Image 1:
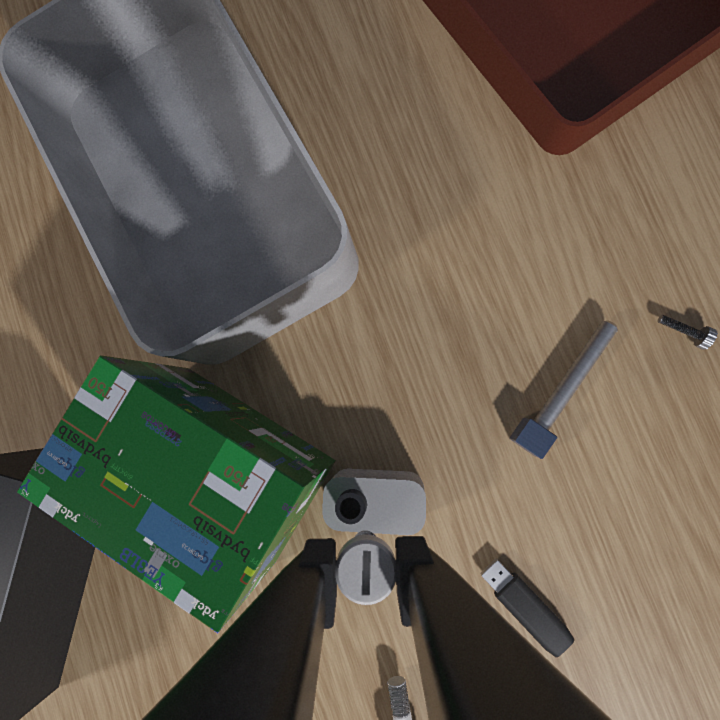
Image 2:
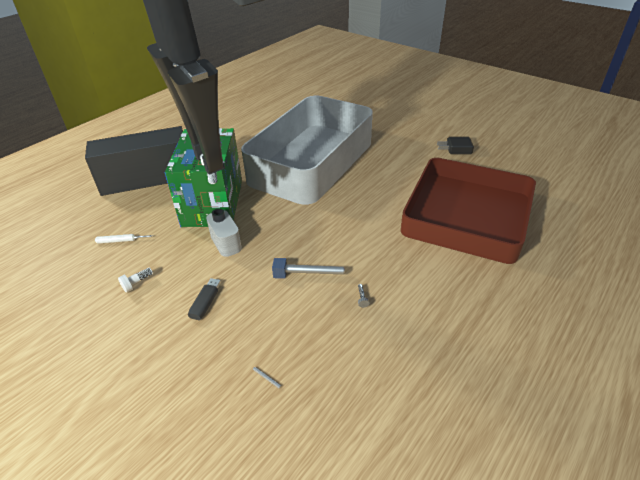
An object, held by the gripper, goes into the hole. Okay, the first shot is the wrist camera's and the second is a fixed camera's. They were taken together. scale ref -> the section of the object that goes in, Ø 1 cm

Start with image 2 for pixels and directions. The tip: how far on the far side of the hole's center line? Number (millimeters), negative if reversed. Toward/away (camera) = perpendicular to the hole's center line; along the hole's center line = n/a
-12

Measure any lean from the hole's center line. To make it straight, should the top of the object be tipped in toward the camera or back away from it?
It should be tipped 4.7 degrees back away from the camera.

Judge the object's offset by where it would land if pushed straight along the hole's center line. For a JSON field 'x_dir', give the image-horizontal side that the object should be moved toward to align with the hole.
left

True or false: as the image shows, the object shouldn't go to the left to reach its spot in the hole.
False

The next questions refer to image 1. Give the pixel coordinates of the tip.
(365, 543)

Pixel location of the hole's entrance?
(350, 508)

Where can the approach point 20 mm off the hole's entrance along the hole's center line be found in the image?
(344, 518)

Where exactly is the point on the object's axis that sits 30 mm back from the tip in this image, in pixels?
(366, 568)

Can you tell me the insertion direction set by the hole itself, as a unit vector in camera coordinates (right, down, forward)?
[0.10, 0.08, 0.99]

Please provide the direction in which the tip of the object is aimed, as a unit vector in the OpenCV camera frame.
[0.00, 0.12, 0.99]

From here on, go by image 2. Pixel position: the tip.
(213, 181)

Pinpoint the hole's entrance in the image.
(217, 212)

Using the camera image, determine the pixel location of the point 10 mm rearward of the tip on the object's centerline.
(212, 174)

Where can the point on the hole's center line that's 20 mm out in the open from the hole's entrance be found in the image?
(215, 198)

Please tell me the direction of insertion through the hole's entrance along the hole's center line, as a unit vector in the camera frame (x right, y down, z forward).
[0.02, 0.75, 0.67]

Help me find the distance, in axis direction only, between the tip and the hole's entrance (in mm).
52 mm

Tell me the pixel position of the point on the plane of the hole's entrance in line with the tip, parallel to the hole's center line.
(220, 217)

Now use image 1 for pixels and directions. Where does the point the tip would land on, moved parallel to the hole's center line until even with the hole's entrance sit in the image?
(374, 511)

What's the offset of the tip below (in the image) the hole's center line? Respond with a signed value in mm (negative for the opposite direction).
1
